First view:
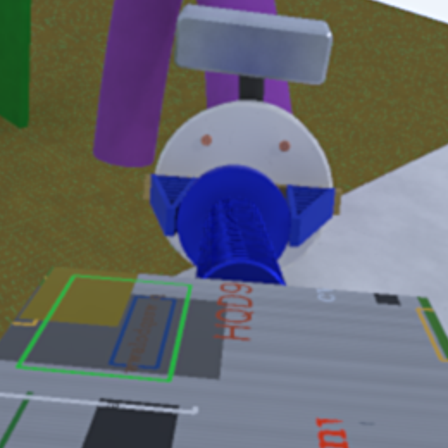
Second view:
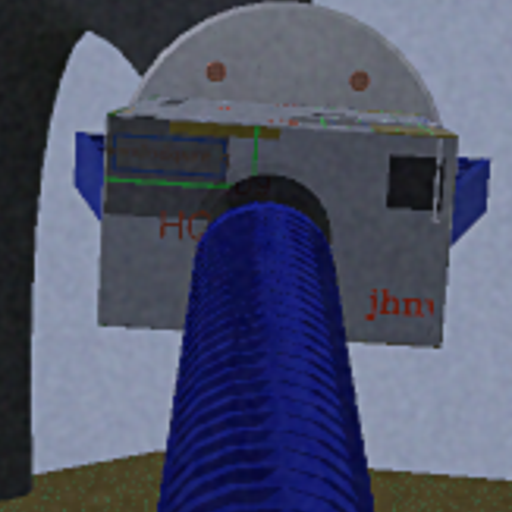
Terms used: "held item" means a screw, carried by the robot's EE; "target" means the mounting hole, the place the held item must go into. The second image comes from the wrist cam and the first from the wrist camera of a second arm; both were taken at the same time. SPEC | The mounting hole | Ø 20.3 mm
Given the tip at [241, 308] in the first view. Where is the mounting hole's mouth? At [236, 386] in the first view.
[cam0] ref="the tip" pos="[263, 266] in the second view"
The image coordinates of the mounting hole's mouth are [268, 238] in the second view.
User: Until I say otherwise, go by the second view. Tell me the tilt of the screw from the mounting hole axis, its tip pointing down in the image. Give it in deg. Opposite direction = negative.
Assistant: -11

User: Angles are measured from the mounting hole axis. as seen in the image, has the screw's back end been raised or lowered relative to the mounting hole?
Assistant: it's been lowered.

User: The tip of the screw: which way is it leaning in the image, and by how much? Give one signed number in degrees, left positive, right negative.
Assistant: 2°

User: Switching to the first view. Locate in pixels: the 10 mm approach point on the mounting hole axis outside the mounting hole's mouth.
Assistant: [238, 353]

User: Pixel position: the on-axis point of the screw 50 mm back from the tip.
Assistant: [236, 253]

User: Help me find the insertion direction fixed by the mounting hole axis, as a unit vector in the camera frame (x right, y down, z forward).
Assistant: [-0.07, 0.30, -0.95]

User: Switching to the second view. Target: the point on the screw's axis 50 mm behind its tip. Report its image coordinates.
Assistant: [265, 444]

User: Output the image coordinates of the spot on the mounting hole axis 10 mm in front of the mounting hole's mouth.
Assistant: [266, 248]

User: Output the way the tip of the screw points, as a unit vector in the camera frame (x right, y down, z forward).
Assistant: [-0.01, -0.32, 0.95]

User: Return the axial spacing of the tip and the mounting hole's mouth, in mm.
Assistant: 26 mm

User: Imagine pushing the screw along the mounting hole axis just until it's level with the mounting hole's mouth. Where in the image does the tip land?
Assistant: [267, 237]

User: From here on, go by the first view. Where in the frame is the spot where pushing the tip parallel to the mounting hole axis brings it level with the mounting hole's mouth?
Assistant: [237, 386]

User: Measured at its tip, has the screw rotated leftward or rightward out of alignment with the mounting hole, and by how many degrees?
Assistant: Rightward, 2°
